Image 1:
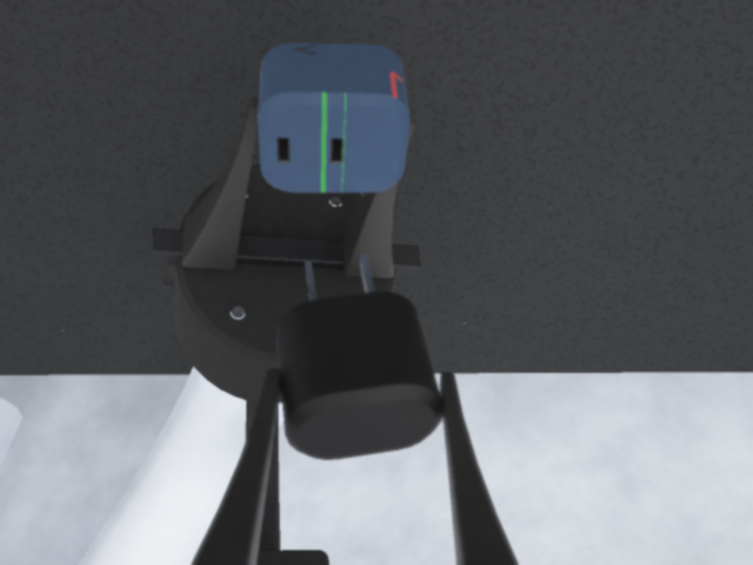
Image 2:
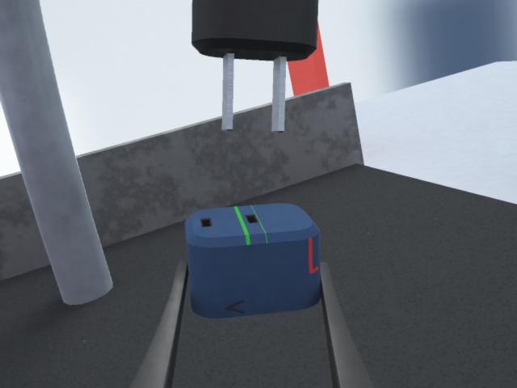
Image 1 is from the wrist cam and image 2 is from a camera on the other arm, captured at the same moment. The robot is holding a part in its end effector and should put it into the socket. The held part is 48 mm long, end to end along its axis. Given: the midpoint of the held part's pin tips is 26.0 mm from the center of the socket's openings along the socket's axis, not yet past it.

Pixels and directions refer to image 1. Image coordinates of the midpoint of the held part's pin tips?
(336, 267)
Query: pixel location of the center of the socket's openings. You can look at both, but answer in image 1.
(310, 150)
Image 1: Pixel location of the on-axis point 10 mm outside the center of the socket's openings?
(310, 179)
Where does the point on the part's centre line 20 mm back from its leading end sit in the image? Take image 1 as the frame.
(347, 327)
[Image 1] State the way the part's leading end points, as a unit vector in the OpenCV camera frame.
[-0.15, -0.65, 0.74]
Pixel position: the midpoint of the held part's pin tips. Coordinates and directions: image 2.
(252, 131)
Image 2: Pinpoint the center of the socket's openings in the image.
(229, 220)
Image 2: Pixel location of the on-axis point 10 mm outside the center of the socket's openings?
(227, 185)
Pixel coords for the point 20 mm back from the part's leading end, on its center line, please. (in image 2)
(254, 48)
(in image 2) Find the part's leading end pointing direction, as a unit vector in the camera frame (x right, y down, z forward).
[-0.02, 1.00, 0.09]
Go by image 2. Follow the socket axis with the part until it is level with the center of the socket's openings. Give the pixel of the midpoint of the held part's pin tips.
(256, 232)
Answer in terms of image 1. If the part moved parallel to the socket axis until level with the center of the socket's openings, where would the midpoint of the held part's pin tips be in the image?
(333, 189)
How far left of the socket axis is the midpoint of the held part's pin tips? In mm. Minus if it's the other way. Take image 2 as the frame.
-7.2
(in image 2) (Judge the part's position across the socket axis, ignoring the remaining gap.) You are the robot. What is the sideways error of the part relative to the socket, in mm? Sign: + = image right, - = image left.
+7.2 mm
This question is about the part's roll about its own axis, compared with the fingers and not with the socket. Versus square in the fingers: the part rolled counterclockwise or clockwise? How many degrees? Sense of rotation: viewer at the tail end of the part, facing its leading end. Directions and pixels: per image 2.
4° counterclockwise
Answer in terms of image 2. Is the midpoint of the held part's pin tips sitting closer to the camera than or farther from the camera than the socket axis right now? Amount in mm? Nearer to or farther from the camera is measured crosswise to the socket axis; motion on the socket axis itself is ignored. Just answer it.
11.9 mm closer
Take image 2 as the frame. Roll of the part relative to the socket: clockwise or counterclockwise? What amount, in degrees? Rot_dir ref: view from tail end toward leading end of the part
5° counterclockwise
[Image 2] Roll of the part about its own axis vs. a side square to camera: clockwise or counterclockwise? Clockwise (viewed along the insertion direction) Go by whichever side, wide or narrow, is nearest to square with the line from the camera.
counterclockwise
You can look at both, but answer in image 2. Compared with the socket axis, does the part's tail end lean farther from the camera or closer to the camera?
farther
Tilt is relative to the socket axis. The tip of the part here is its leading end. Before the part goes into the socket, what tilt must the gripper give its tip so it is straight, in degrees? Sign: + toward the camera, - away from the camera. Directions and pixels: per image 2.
-9°
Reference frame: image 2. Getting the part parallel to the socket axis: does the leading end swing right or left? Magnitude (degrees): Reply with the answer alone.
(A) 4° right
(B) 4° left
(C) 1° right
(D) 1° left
A
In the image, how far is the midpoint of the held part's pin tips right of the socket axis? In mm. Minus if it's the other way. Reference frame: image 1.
+5.5
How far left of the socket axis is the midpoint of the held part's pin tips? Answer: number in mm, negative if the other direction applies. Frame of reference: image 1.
-5.5
